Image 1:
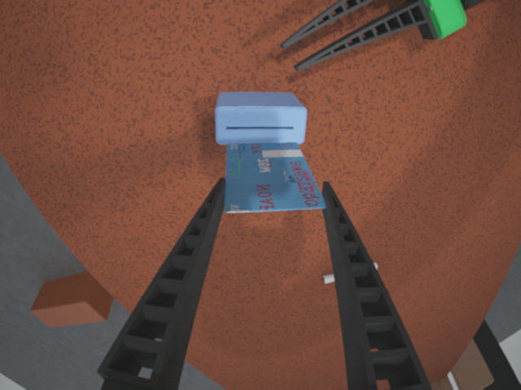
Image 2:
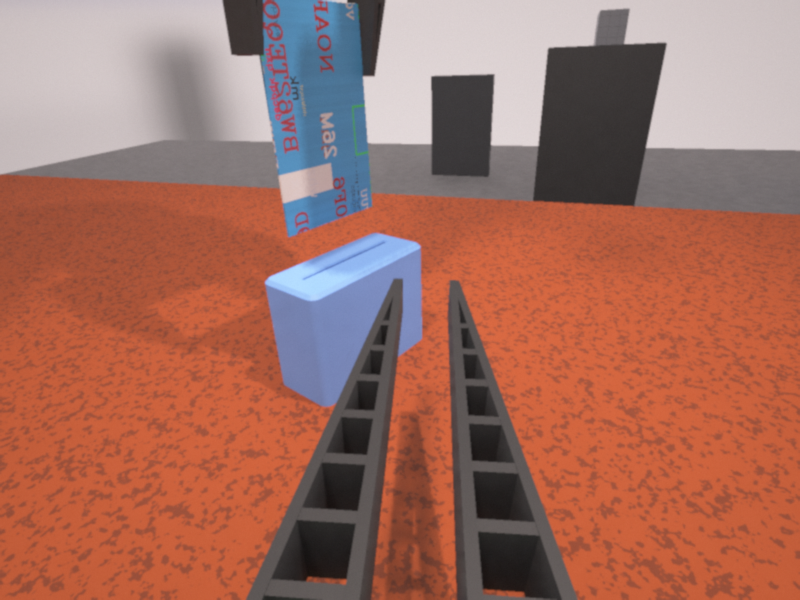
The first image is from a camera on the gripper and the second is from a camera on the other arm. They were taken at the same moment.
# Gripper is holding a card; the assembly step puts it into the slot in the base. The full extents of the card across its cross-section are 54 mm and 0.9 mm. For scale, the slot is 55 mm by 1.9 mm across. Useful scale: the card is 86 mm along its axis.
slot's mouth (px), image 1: (260, 128)
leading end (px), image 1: (262, 143)
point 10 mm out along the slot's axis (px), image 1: (261, 132)
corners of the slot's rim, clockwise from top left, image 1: (226, 127), (292, 127), (292, 129), (226, 129)
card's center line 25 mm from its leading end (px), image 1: (265, 157)
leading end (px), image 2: (333, 220)
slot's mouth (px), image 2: (347, 258)
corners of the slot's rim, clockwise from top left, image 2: (301, 277), (383, 240), (386, 241), (304, 278)
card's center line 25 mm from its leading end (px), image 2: (327, 164)
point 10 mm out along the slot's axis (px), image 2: (345, 237)
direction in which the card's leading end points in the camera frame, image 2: [0.04, 0.89, 0.45]
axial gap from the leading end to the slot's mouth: 17.2 mm
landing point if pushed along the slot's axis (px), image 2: (337, 255)
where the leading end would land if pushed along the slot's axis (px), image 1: (260, 135)
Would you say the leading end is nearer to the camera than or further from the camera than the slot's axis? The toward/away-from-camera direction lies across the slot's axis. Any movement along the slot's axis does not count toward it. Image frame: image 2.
further
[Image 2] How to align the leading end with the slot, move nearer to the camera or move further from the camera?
nearer
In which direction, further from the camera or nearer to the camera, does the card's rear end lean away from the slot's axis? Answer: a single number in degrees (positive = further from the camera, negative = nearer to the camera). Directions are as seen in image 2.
1
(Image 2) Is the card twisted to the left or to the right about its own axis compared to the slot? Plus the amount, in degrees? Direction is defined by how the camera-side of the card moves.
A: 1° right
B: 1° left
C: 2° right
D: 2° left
C
